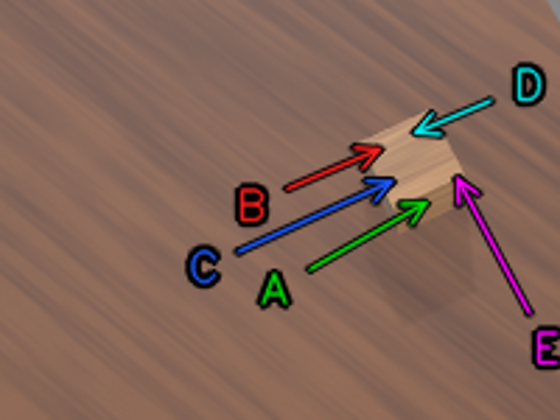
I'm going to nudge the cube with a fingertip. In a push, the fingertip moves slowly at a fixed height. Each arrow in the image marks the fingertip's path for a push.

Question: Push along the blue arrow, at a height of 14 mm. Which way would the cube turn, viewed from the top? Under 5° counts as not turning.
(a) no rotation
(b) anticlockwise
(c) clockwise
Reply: a
